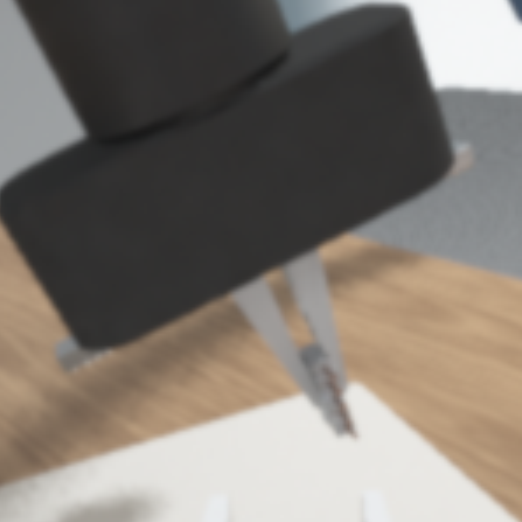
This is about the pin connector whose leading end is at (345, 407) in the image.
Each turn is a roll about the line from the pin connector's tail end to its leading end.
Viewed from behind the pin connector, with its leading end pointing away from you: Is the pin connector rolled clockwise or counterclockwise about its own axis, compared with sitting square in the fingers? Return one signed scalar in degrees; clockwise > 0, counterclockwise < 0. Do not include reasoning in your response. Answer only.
-4
